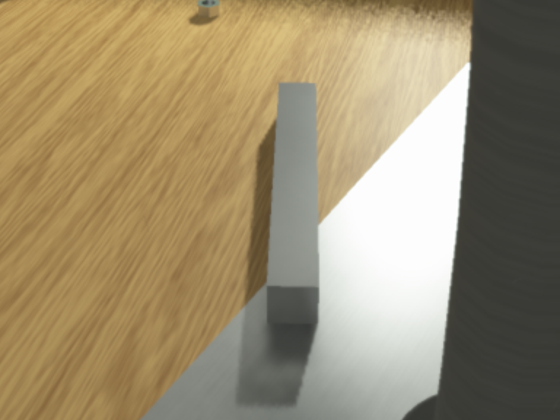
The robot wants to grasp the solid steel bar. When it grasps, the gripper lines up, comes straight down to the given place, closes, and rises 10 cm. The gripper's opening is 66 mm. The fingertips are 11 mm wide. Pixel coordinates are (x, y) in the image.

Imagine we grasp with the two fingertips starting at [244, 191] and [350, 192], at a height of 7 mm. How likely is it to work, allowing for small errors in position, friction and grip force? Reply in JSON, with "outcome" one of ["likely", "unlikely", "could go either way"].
{"outcome": "likely"}
